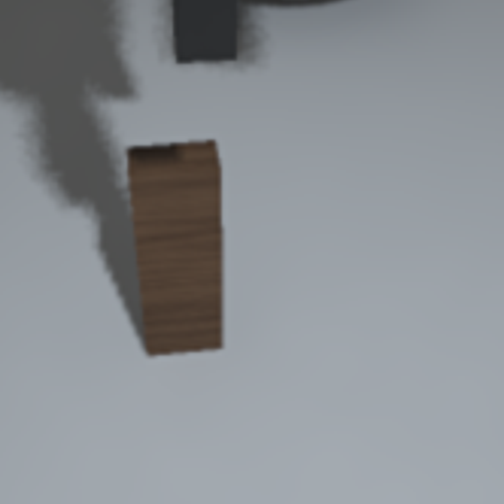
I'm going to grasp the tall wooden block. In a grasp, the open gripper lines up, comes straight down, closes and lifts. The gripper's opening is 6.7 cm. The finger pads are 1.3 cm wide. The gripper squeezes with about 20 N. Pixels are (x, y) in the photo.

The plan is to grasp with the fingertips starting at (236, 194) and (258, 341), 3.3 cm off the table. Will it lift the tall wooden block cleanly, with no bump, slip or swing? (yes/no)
no
